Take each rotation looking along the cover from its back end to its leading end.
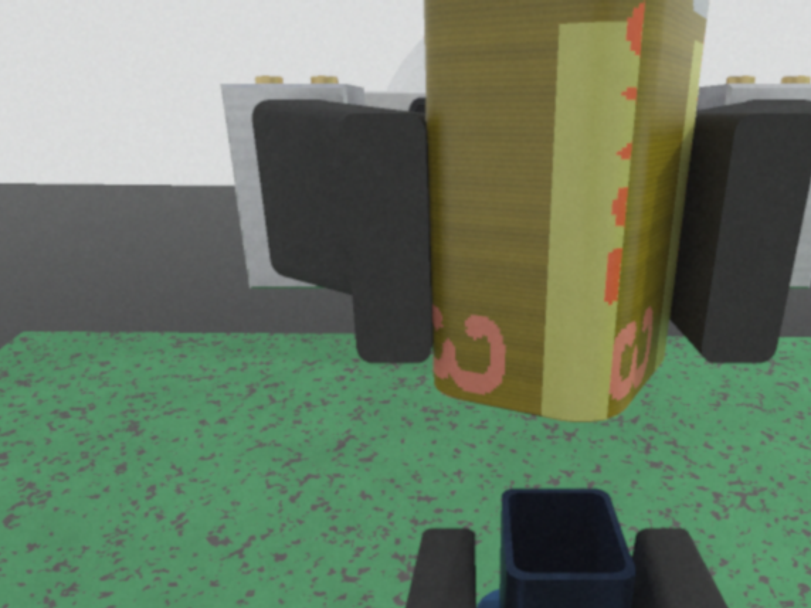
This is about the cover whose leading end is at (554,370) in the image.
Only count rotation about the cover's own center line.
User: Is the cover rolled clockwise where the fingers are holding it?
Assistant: yes
